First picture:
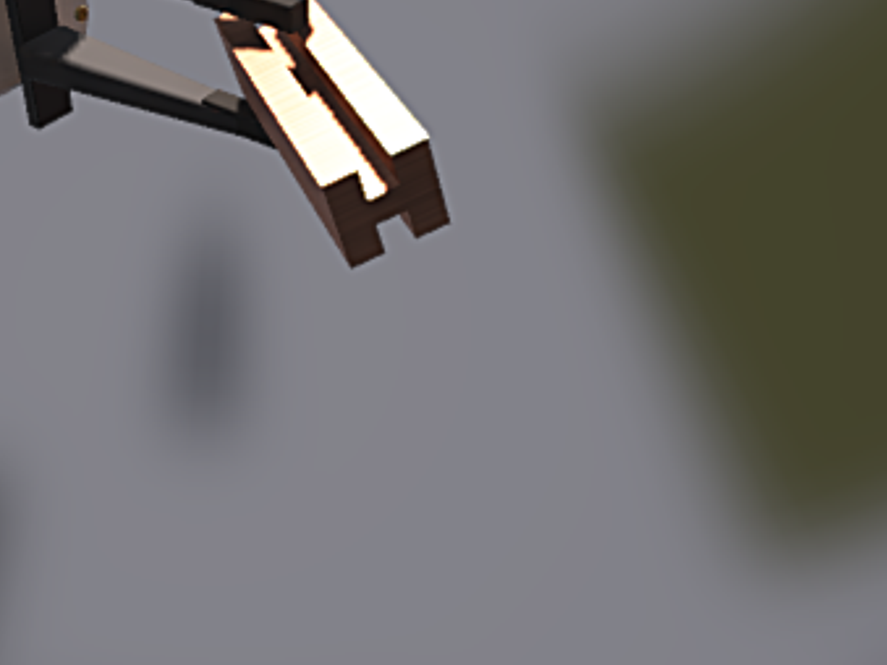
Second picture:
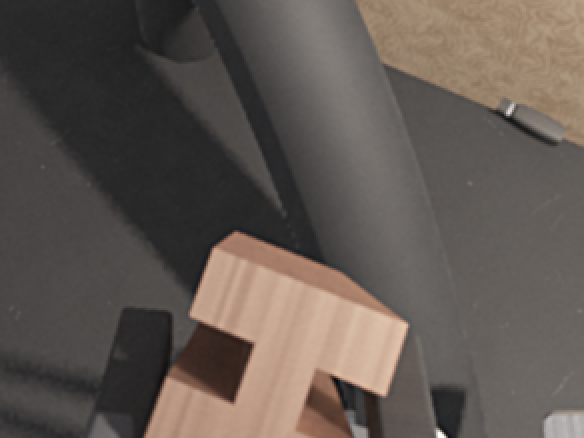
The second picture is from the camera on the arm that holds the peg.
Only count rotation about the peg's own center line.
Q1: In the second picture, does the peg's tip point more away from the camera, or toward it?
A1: away

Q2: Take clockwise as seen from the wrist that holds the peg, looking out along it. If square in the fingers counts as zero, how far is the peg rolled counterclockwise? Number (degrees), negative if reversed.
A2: -16
